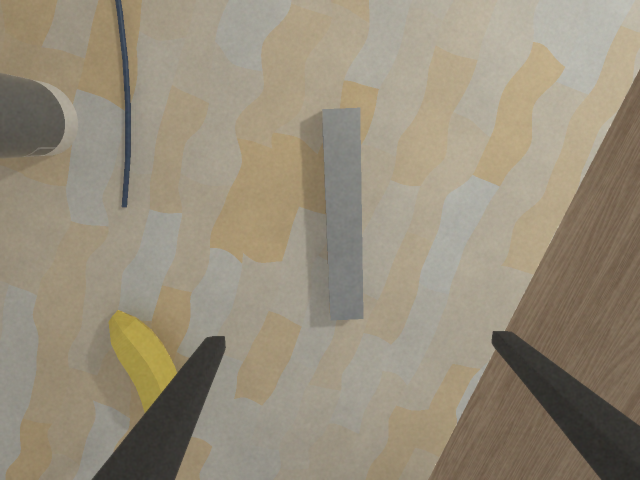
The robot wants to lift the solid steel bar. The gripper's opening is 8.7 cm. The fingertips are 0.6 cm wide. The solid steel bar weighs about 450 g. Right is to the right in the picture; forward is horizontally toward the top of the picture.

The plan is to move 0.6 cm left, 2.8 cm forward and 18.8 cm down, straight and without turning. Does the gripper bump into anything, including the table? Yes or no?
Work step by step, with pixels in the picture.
Path of the gripper's tip: (359, 339) to (324, 186)
Height above the table: 17.2 cm to -1.6 cm
After 17.5 cm, a finger hits the table at (384, 188).
Answer: Yes
